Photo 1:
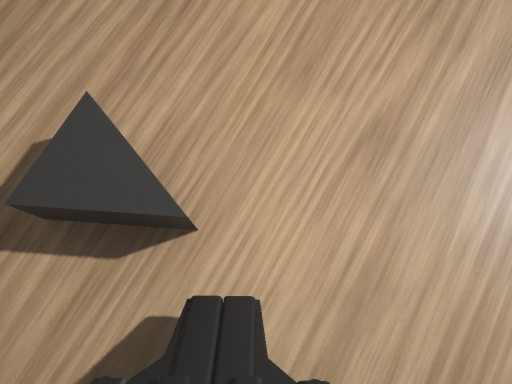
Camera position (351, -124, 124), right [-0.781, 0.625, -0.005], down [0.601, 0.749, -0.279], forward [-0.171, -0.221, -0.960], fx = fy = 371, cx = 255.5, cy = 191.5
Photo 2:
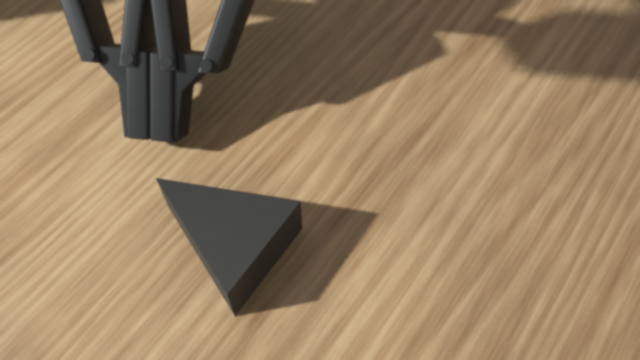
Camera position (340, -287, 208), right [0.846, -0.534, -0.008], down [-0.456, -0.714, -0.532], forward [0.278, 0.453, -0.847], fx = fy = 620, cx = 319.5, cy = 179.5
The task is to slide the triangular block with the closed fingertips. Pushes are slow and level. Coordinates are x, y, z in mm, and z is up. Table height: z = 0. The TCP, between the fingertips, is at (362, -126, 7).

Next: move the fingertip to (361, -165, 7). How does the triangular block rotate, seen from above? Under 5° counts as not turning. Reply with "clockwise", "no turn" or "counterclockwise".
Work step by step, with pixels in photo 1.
The push goes from (224, 319) to (153, 216).
In photo 1, it goes mostly up.
The center of mass is at (106, 178). Projected to the push's height, it's at (110, 182).
The push's line passes right of the center of mass.
Pushing up, right of the center of mass, turns it counterclockwise.
Answer: counterclockwise

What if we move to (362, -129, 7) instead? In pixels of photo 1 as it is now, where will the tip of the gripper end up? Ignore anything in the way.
(219, 312)
